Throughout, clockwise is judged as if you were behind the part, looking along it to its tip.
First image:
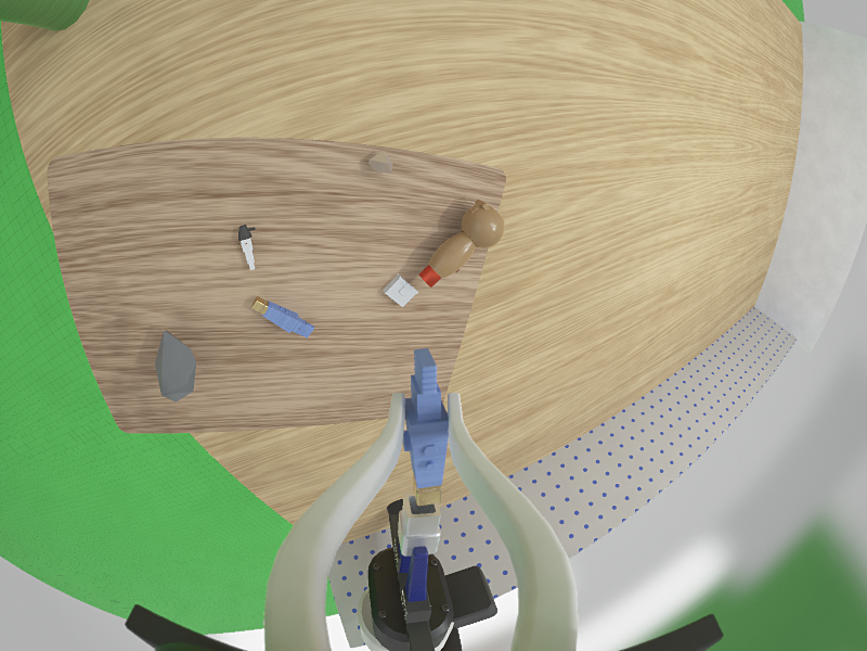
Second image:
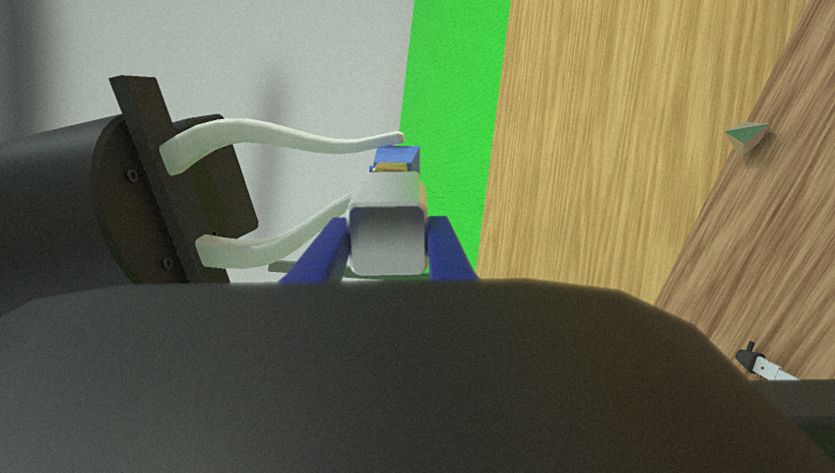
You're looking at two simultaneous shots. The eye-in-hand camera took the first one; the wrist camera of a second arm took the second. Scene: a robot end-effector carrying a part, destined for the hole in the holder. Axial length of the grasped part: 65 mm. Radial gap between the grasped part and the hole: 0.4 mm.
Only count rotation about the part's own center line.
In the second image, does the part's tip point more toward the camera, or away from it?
toward
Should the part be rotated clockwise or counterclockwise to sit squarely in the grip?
clockwise
